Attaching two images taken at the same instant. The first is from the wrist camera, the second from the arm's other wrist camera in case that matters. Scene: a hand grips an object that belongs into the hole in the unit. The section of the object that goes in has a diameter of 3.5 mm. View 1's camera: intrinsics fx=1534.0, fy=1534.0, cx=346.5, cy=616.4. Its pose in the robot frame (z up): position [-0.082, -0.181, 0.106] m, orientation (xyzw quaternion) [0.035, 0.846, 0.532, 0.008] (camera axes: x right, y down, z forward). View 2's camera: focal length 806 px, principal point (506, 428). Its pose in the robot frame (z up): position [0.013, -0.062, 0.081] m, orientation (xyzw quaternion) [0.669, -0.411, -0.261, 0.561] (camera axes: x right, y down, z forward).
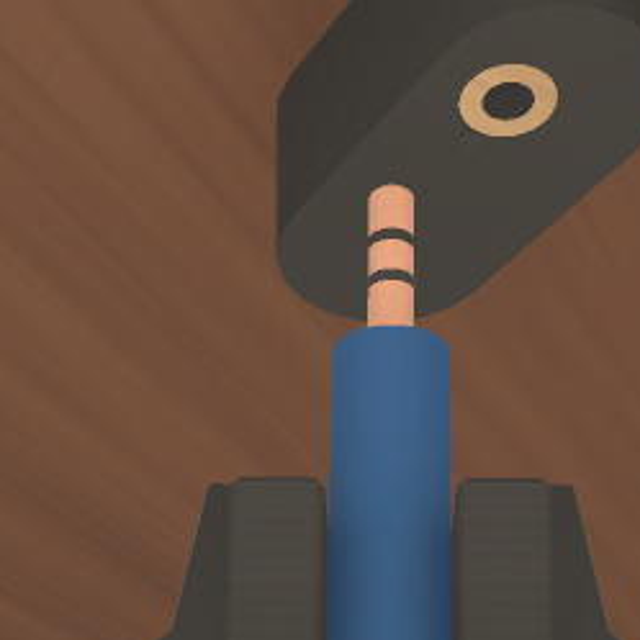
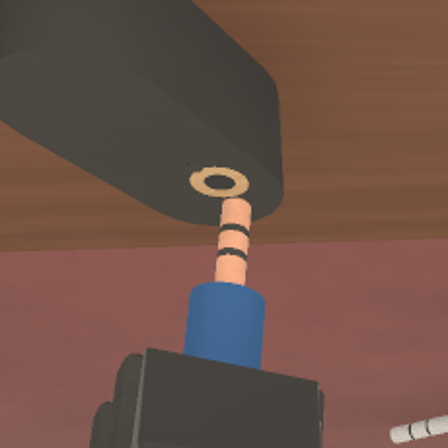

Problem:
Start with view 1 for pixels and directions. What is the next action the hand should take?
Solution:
Tilt the object's tail end 3 deg right and 7 deg to the near side, pivoting on its tip. Move the object 10 mm right. Then push it straight in.
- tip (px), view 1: (391, 193)
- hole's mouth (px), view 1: (508, 101)
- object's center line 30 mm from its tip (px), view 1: (389, 554)
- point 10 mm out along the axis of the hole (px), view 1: (517, 199)
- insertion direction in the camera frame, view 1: [-0.02, -0.90, 0.43]
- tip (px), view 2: (237, 202)
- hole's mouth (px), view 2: (219, 182)
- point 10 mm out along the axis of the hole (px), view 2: (221, 247)
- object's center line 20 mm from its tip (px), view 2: (224, 344)
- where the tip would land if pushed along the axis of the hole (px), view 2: (235, 145)
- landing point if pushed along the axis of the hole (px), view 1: (387, 111)
